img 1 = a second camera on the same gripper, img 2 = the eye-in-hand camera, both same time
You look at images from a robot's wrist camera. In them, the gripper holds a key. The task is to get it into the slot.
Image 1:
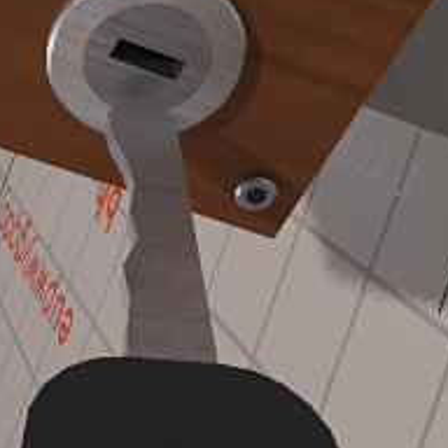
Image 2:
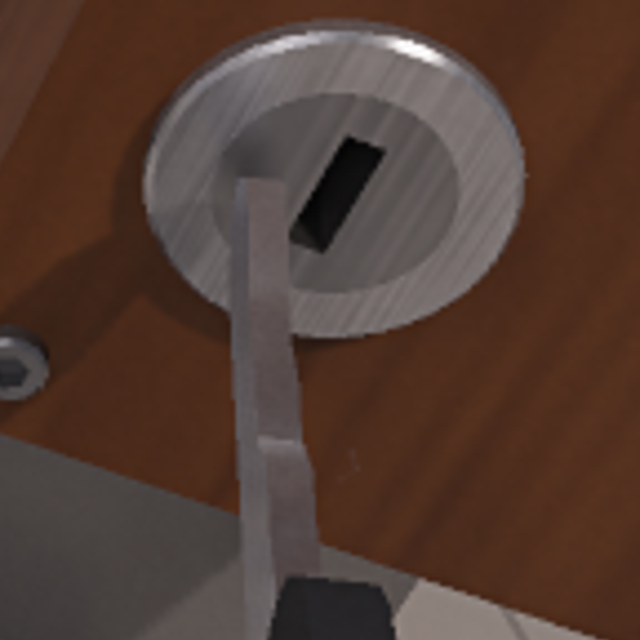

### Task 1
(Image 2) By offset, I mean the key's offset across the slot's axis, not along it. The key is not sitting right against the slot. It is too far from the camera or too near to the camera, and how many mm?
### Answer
Too near to the camera, by 2 mm.
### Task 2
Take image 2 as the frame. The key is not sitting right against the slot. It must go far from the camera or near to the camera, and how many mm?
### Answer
Far from the camera, by 2 mm.
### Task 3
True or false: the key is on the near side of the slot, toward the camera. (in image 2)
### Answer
True
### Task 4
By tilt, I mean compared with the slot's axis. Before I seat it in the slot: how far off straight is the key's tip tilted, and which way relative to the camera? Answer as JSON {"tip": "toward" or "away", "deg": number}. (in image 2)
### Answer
{"tip": "away", "deg": 2}
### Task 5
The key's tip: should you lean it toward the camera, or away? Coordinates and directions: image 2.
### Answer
toward
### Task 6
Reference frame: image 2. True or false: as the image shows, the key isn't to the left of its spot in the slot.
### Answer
False
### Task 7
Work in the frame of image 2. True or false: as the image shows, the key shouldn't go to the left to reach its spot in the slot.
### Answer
True
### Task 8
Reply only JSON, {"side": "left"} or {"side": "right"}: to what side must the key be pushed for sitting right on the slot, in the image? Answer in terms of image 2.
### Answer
{"side": "right"}
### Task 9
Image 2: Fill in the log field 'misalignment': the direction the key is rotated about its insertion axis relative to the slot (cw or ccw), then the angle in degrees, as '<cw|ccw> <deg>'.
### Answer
ccw 17
